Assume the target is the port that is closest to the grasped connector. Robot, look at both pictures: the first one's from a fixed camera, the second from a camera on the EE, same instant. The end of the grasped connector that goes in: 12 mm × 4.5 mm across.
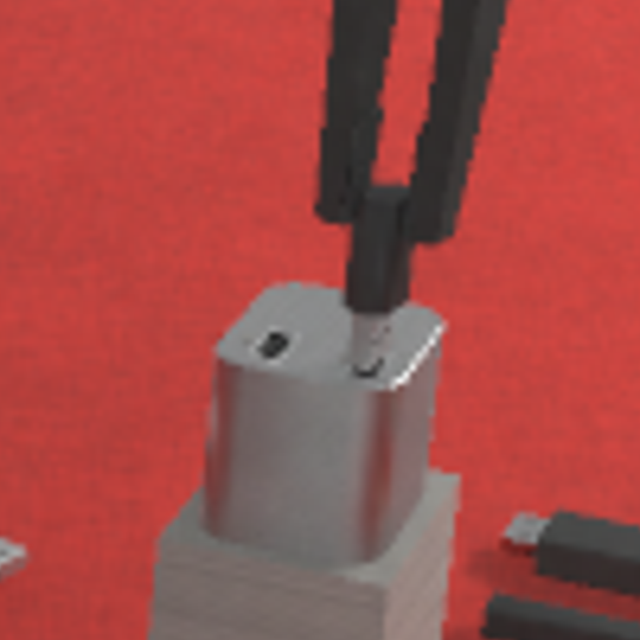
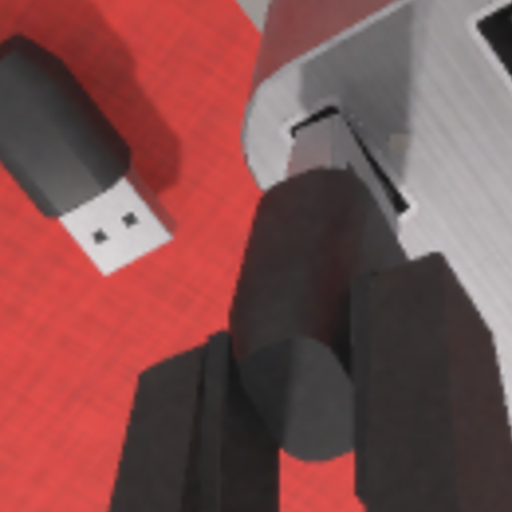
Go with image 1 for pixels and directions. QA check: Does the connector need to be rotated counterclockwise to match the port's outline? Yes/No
Yes

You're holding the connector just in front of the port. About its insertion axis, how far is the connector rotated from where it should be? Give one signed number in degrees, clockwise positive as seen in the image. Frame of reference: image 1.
+7°

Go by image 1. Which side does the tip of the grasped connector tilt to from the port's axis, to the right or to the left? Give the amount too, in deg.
0 deg

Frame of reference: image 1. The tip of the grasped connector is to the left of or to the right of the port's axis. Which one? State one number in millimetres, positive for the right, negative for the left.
0.0

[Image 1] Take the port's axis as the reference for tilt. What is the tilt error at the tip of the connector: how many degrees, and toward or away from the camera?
2° away from the camera

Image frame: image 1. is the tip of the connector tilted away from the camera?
yes

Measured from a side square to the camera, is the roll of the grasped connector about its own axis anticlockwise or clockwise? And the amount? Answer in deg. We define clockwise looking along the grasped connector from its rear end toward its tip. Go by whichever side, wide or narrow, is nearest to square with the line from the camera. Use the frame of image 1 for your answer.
Unclear from this view: probably between 58 deg clockwise and 10 deg clockwise. I'd look again from closer, or from another side.
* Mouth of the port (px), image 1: (368, 364)
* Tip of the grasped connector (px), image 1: (369, 358)
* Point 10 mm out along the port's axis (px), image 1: (373, 317)
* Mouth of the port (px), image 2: (349, 169)
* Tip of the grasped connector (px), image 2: (348, 176)
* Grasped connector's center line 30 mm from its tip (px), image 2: (313, 363)
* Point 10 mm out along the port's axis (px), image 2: (342, 226)
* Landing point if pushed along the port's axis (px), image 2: (349, 169)
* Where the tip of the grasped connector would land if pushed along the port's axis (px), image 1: (368, 364)
